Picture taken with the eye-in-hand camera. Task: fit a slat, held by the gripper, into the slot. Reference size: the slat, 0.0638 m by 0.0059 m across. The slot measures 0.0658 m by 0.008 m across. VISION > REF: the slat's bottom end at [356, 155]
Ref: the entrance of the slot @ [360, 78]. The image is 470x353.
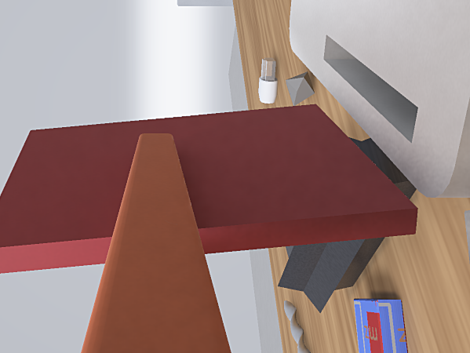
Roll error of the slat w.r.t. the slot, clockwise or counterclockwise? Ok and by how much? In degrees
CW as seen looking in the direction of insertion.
1° counterclockwise

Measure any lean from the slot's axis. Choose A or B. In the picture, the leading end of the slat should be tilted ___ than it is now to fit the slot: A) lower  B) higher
A

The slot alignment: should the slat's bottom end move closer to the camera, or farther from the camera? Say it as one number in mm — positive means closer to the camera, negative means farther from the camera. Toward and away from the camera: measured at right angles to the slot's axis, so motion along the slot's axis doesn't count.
-5.4

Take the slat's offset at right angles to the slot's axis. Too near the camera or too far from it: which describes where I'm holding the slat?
Too near the camera.
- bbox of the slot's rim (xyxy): [323, 34, 418, 143]
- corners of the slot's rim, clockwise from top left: [326, 34], [418, 107], [411, 143], [323, 59]
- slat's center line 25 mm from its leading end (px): [257, 164]
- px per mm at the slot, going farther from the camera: 1.4
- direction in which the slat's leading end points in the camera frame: [1.00, -0.09, 0.01]
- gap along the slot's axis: 3.0 mm
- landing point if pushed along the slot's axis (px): [368, 155]
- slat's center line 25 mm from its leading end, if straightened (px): [256, 155]
